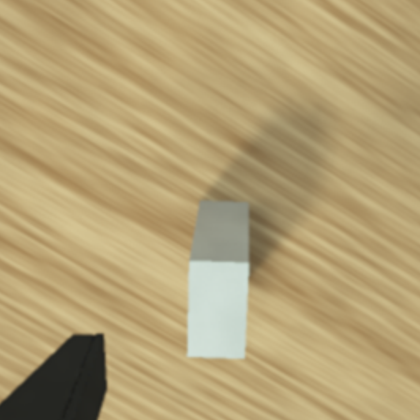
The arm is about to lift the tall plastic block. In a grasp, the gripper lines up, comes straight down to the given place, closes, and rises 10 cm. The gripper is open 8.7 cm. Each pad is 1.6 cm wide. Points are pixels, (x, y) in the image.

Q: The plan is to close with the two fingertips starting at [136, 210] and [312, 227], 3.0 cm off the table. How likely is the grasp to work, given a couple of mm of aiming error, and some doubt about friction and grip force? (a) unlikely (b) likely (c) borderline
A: c
